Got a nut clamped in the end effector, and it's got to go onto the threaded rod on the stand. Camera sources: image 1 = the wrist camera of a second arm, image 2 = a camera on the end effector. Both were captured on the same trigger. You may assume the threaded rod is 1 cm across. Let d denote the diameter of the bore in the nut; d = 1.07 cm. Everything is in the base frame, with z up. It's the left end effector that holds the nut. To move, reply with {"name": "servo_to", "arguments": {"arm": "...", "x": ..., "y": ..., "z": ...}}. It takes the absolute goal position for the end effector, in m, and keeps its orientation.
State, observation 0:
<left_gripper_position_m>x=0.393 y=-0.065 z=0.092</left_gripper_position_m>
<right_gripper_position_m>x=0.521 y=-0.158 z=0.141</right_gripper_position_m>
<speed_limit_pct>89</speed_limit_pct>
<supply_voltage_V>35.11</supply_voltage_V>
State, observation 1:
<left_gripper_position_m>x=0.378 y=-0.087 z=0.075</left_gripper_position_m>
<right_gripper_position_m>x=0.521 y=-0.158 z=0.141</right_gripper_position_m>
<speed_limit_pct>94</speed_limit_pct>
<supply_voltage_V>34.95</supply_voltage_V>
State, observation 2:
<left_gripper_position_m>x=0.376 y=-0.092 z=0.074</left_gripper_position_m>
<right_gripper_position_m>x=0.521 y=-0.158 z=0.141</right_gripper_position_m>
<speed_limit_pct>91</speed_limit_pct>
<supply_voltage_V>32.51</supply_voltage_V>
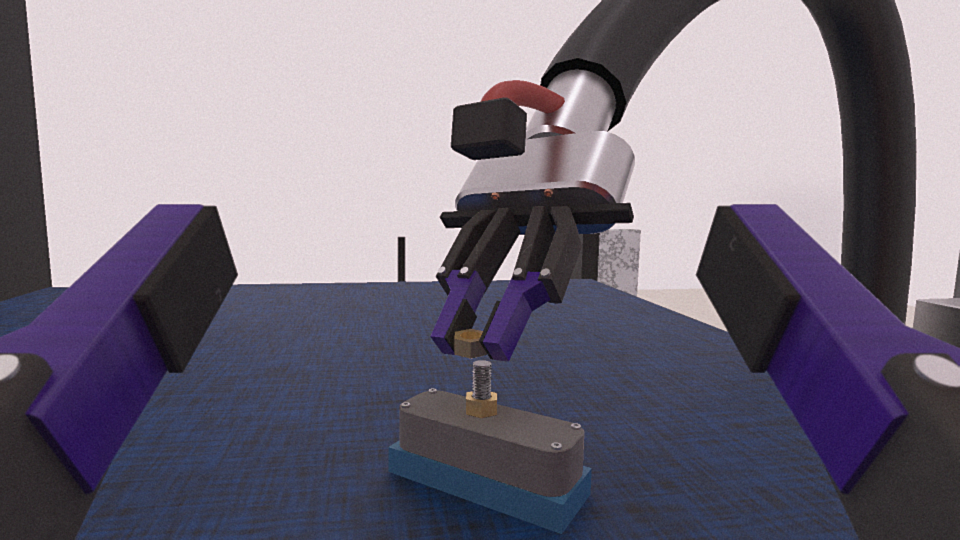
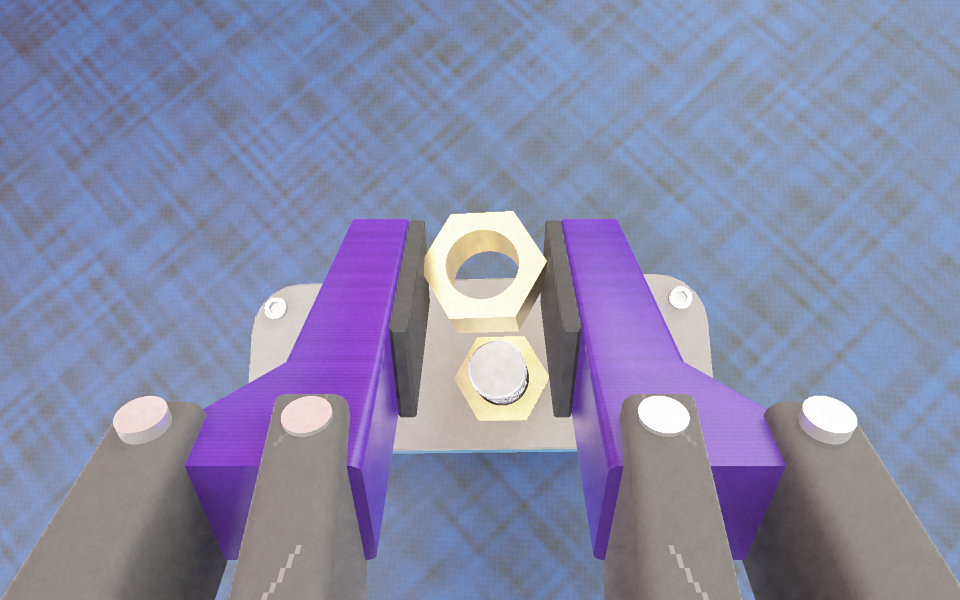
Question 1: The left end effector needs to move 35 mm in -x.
{"name": "servo_to", "arguments": {"arm": "left", "x": 0.341, "y": -0.092, "z": 0.074}}
